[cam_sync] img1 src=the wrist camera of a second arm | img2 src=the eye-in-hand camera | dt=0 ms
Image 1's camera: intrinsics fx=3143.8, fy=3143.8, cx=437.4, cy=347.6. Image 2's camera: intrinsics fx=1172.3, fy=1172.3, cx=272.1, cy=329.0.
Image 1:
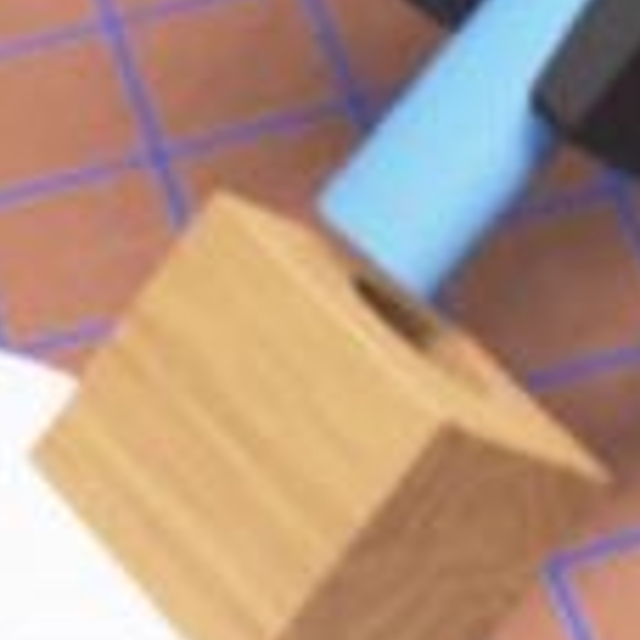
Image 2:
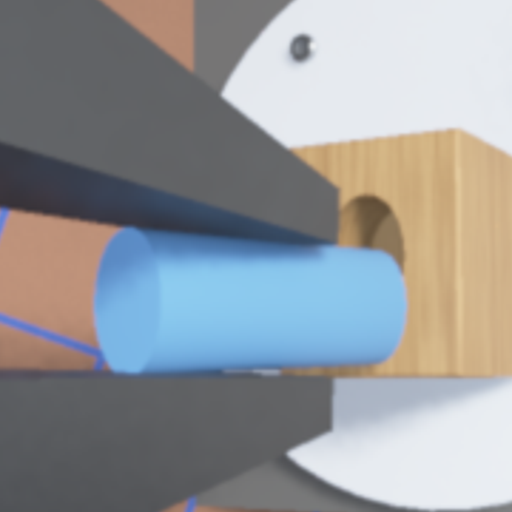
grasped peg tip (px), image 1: (372, 253)
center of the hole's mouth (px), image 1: (418, 335)
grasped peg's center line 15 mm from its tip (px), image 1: (497, 105)
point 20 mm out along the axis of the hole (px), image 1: (574, 130)
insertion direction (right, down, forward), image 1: [-0.59, 0.78, 0.19]
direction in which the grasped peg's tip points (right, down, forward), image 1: [-0.64, 0.76, 0.05]
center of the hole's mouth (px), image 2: (365, 257)
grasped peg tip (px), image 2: (375, 307)
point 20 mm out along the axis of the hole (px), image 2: (286, 240)
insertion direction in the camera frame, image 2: [0.49, 0.04, 0.87]
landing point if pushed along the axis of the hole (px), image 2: (384, 308)
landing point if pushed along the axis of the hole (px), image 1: (352, 281)
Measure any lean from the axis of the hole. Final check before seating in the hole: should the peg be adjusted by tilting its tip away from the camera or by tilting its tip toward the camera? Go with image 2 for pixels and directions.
It should be adjusted by tilting its tip 8° away from the camera.
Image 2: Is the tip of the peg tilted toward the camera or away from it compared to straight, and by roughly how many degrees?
Toward the camera, 8°
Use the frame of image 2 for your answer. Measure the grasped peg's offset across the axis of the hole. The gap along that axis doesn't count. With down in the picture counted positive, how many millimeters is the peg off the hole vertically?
5.8 mm
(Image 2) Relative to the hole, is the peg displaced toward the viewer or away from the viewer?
Toward the viewer
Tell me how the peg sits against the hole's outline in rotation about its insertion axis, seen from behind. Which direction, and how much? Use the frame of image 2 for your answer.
Clockwise, 3 degrees
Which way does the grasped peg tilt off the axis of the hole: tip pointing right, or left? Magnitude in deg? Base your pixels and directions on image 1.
left, 3 degrees
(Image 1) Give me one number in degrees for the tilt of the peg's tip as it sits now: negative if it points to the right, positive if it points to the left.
+3°
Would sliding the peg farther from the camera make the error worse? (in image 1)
Yes
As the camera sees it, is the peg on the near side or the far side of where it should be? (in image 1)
the far side
